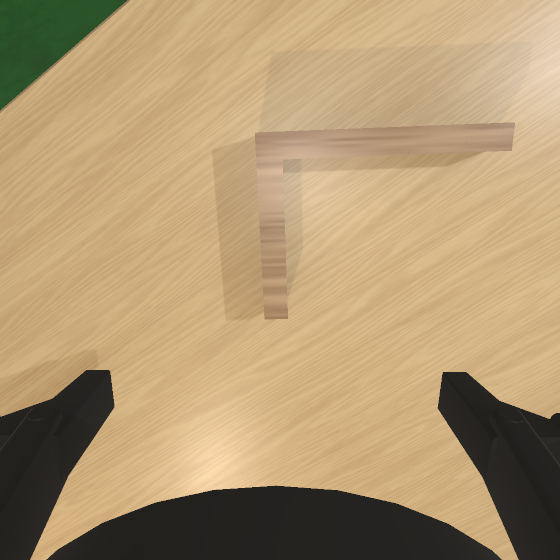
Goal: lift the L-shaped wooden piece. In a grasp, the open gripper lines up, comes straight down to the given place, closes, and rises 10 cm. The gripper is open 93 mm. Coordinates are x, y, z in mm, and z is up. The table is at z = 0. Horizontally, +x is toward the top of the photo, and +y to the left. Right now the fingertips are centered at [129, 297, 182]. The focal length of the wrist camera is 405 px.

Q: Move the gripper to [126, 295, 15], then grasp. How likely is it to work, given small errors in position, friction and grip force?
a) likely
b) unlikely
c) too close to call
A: a

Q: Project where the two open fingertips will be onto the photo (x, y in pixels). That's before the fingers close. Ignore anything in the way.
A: [211, 259] and [347, 260]

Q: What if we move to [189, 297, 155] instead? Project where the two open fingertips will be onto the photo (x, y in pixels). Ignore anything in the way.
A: [123, 168] and [428, 170]

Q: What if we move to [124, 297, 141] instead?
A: [156, 341] and [397, 342]

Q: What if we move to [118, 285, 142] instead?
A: [187, 357] and [428, 359]

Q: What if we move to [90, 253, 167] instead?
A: [269, 463] and [535, 464]
